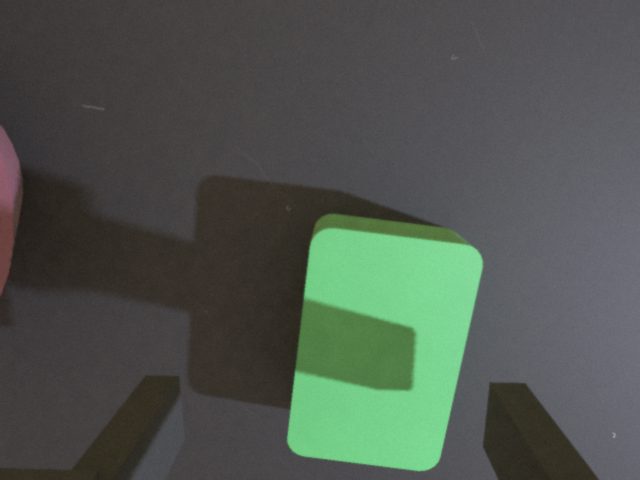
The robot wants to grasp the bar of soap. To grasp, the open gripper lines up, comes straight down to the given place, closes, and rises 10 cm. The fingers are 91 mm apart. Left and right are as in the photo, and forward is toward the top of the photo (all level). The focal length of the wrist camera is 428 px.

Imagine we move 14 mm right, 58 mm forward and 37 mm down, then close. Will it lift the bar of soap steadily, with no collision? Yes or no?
No

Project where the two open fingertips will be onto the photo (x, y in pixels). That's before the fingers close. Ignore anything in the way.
(247, 200) and (505, 202)

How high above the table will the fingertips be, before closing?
4 mm
